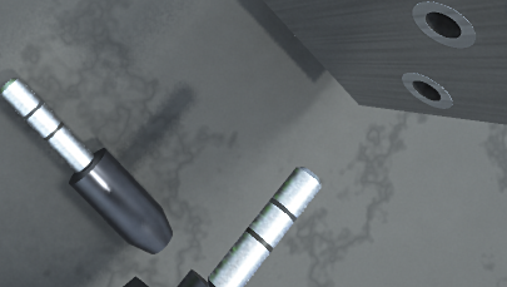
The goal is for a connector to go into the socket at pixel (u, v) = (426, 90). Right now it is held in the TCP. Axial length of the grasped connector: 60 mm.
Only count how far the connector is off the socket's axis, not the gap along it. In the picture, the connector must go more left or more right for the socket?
More right
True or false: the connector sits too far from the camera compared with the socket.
False
